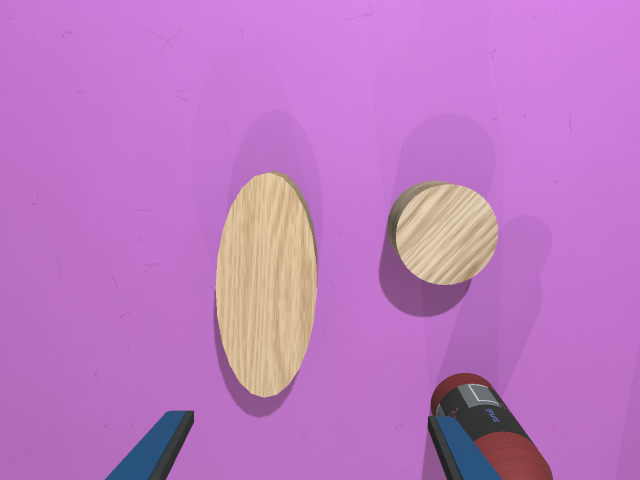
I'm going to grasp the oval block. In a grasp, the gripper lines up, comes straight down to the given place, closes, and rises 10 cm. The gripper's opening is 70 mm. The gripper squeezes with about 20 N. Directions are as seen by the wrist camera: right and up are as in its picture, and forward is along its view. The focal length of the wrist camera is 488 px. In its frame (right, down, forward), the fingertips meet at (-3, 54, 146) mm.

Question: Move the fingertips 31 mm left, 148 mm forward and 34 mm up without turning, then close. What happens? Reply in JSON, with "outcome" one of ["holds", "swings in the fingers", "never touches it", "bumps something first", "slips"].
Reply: {"outcome": "holds"}
